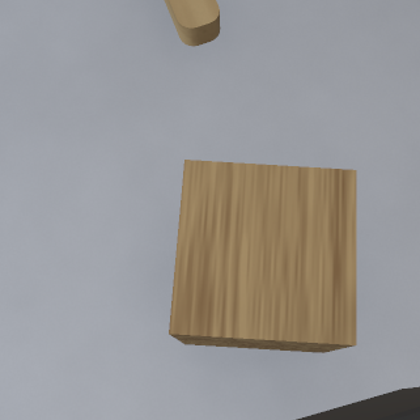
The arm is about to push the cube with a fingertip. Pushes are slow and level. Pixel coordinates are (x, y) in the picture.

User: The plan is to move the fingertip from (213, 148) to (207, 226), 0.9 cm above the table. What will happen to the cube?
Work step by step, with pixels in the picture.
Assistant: In the picture, it goes mostly down.
The center of mass is at (261, 266). Projected to the push's height, it's at (258, 275).
The push's line passes left of the center of mass.
Pushing down, left of the center of mass, turns it counterclockwise.
Answer: It slides, and turns counterclockwise by about 20° (seen from above).
